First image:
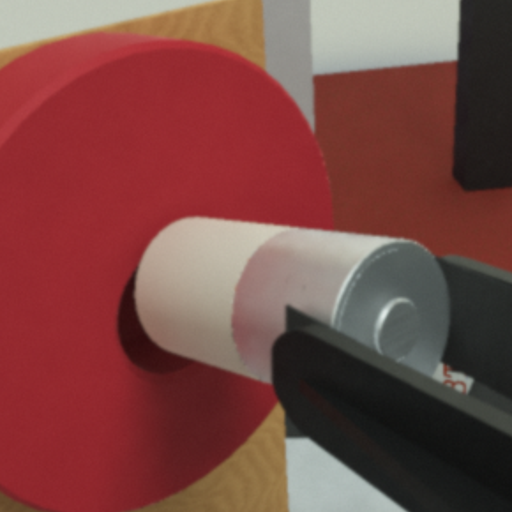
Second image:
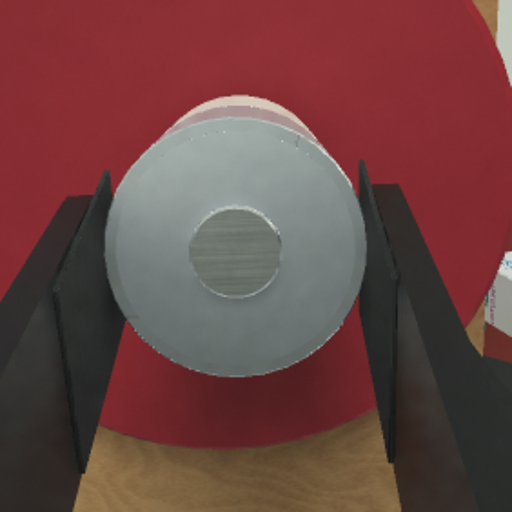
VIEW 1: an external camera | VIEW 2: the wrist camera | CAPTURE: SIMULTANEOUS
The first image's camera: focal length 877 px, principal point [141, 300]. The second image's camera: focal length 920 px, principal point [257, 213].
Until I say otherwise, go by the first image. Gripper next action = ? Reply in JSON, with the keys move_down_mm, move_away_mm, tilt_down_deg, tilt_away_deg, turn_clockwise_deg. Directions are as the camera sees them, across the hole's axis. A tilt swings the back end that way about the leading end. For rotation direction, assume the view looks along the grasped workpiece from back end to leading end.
{"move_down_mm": 6.5, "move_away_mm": 5.1, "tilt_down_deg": 8, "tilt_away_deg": 5, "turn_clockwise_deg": 0}
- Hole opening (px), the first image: [180, 310]
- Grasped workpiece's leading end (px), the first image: [191, 286]
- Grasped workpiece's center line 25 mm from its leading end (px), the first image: [261, 301]
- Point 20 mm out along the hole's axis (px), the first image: [233, 337]
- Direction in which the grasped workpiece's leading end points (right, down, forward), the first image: [-0.57, -0.14, 0.81]
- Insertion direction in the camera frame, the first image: [-0.57, -0.30, 0.76]
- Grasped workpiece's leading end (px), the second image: [239, 183]
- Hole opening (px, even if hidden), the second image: [240, 215]
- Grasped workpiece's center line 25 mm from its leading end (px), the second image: [238, 204]
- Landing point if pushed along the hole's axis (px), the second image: [240, 175]
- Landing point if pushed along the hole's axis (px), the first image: [179, 280]
